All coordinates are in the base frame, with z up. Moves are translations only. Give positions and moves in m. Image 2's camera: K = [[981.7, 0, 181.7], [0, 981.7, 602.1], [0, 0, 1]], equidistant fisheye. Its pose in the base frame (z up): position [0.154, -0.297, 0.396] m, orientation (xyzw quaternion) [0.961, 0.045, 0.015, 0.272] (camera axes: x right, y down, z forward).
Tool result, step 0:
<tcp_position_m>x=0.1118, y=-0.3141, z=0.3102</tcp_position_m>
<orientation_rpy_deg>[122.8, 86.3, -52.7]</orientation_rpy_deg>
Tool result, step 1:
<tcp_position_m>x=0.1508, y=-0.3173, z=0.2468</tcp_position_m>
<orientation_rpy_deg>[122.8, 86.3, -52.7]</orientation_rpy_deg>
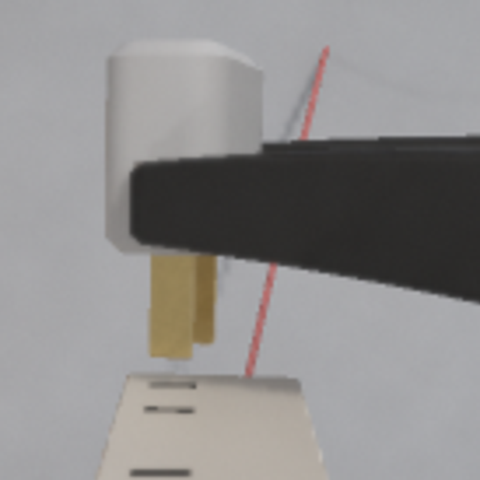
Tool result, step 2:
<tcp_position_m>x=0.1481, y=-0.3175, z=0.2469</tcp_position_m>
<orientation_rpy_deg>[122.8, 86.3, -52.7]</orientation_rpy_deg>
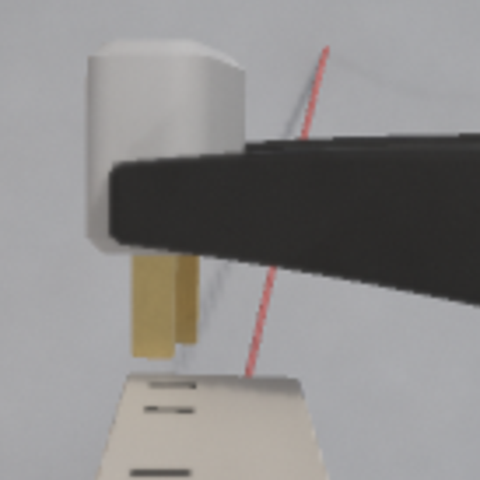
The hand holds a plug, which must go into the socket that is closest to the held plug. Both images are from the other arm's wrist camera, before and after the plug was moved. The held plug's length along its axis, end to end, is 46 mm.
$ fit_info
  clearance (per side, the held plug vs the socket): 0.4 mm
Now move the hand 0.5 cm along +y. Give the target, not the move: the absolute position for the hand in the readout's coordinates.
x=0.1481, y=-0.3125, z=0.2469
